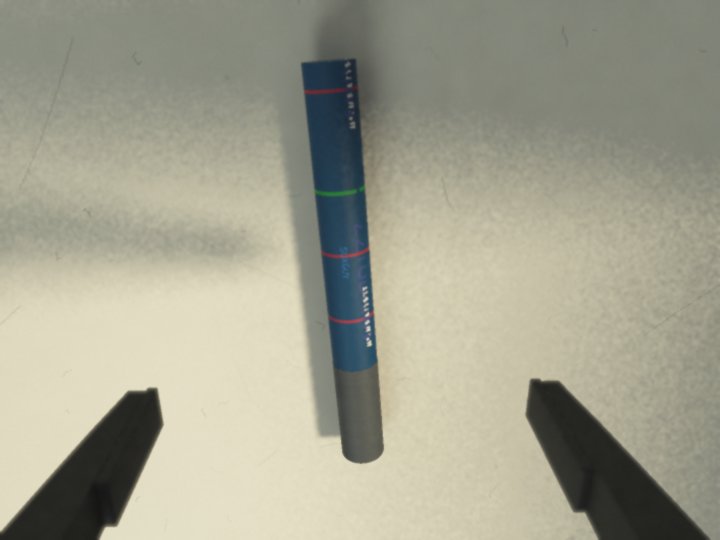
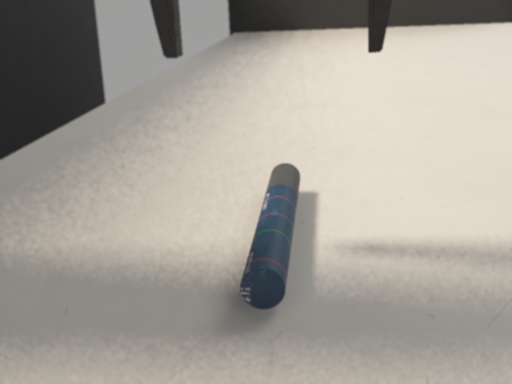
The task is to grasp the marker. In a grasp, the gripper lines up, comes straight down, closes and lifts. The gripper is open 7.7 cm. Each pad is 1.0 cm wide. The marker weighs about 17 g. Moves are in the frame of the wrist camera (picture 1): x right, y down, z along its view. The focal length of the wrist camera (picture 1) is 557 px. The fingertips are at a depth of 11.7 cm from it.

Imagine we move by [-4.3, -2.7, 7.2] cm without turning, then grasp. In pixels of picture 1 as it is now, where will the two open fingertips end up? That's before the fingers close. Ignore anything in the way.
[111, 274] and [339, 269]

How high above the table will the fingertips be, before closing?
0.3 cm

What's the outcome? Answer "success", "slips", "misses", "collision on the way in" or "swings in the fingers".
collision on the way in

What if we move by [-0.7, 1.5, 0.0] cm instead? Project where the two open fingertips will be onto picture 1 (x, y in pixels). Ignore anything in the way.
[130, 476] and [496, 465]

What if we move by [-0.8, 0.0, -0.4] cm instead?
[116, 410] and [495, 400]

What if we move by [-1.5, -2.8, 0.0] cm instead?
[89, 271] and [455, 264]

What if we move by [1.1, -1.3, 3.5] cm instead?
[247, 327] and [529, 321]

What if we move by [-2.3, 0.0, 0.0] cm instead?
[52, 405] and [420, 396]

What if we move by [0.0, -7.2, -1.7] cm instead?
[127, 24] and [554, 22]

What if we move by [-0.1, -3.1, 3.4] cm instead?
[202, 258] and [485, 253]

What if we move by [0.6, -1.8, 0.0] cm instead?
[191, 321] and [556, 314]
